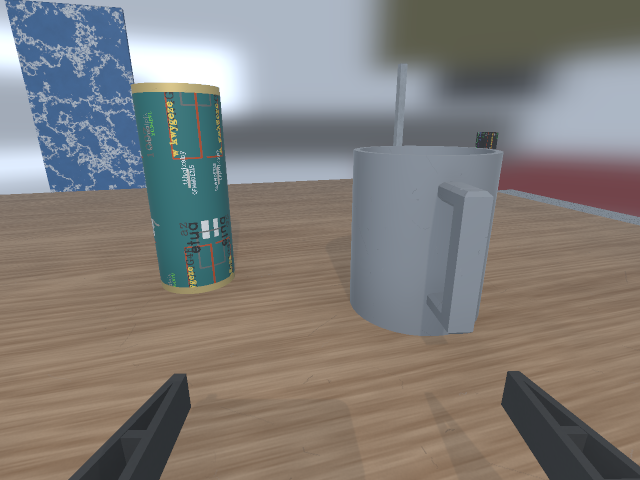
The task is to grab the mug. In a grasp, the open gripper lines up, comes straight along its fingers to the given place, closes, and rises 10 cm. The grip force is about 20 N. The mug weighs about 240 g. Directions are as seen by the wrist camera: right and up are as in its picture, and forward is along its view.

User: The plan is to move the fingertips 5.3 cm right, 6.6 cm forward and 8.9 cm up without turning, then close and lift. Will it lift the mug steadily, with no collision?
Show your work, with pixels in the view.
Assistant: Open fingertips: (356, 136) and (543, 136)
Their height above the table: 10.5 cm
Way in: clear.
Between the pads: nothing. They close 0.3 cm to the side of it.
Answer: No
